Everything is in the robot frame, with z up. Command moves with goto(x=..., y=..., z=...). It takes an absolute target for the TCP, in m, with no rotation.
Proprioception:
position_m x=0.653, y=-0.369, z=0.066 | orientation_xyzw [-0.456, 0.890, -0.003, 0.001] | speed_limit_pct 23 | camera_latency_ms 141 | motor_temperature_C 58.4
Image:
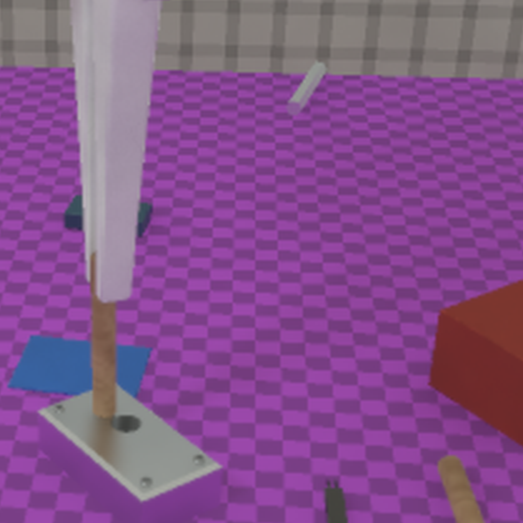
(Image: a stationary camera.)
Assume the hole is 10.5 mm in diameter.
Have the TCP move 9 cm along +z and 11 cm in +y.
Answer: goto(x=0.653, y=-0.259, z=0.156)
